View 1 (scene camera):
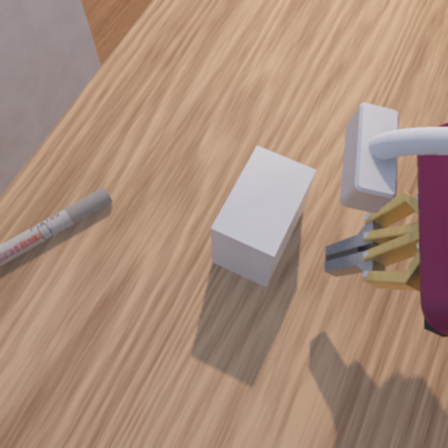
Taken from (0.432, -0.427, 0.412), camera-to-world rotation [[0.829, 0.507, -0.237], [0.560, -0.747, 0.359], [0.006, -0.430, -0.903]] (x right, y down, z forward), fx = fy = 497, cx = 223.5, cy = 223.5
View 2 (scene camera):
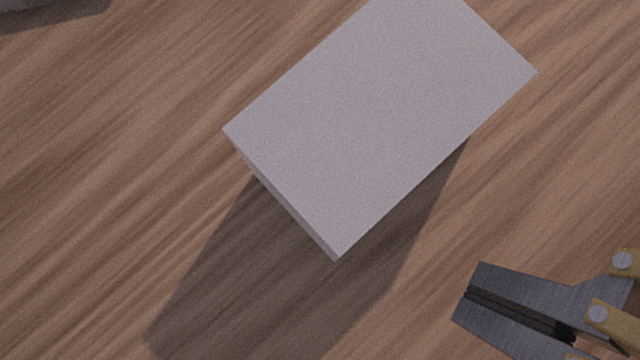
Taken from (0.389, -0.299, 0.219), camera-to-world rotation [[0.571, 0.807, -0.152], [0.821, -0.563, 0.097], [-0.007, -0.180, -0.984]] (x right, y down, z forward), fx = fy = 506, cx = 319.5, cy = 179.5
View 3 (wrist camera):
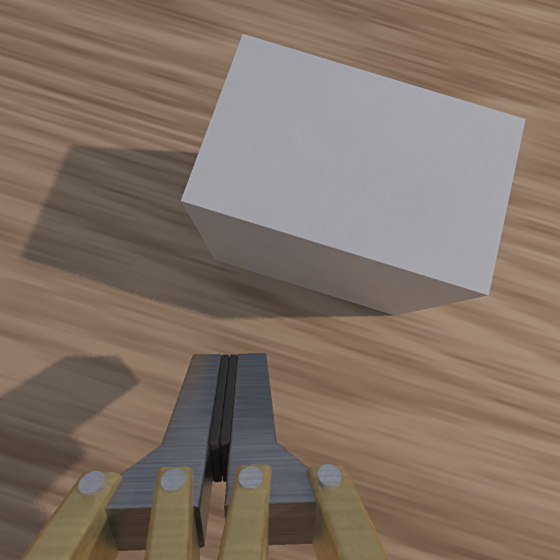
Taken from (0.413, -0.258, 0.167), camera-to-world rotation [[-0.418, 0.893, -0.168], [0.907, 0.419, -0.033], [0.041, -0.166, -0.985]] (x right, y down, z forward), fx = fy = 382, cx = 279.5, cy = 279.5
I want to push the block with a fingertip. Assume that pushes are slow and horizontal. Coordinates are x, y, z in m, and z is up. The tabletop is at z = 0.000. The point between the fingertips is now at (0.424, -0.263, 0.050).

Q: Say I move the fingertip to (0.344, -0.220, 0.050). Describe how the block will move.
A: It slides, and turns counterclockwise by about 40° (seen from above).

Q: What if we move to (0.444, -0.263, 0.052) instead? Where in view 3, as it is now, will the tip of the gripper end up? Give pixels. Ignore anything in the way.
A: (199, 438)
